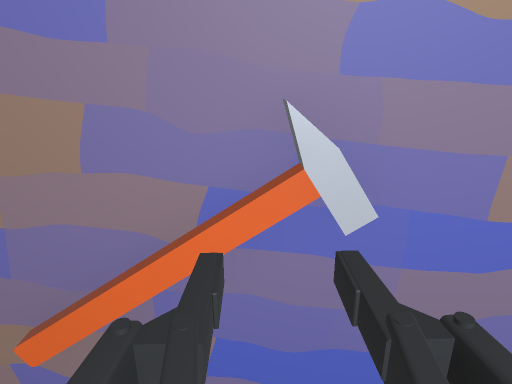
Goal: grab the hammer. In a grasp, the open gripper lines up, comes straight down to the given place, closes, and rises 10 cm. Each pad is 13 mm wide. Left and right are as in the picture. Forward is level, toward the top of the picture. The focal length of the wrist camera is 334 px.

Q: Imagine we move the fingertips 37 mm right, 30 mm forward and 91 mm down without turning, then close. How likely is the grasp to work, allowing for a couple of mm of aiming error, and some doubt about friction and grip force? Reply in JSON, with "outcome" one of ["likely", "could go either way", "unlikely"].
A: {"outcome": "could go either way"}

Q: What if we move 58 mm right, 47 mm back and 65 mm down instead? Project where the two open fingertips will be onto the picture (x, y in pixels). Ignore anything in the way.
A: (331, 278) and (399, 277)

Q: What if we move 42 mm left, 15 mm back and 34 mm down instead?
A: (142, 258) and (227, 256)
